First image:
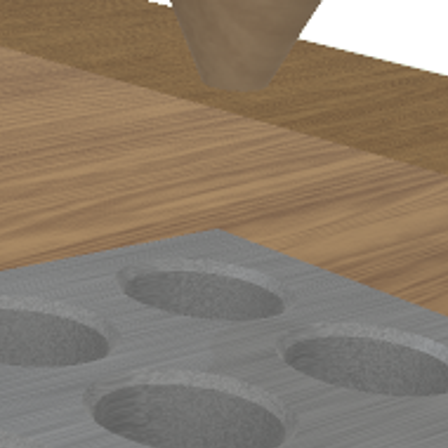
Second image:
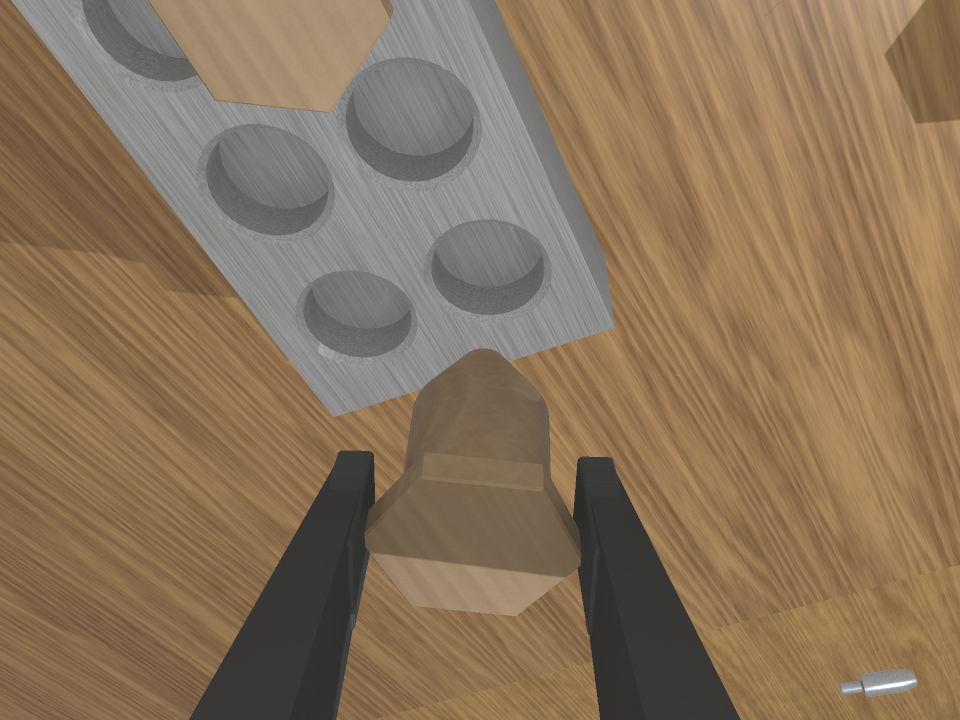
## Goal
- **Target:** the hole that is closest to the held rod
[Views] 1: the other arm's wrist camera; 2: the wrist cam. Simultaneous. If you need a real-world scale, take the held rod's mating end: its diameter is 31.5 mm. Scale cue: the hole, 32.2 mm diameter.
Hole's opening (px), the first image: (205, 288)
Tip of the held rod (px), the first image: (234, 82)
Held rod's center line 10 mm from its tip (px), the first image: (240, 27)
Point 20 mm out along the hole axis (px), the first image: (219, 187)
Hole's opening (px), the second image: (487, 274)
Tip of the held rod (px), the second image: (483, 367)
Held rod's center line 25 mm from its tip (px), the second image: (479, 437)
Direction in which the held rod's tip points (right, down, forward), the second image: [0.04, -0.62, 0.79]
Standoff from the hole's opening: 40 mm
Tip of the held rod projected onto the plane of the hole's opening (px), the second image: (487, 274)
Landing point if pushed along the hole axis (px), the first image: (206, 288)

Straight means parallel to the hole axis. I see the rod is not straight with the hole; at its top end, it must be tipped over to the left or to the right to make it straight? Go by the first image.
It must be tipped to the right.

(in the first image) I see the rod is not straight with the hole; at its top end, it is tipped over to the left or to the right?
It is tipped to the left.

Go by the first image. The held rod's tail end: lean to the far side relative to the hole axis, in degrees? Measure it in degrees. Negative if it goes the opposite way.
-2

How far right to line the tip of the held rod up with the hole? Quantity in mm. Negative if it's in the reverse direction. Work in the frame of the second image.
0

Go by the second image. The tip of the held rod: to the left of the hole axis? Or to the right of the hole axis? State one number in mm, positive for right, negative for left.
0
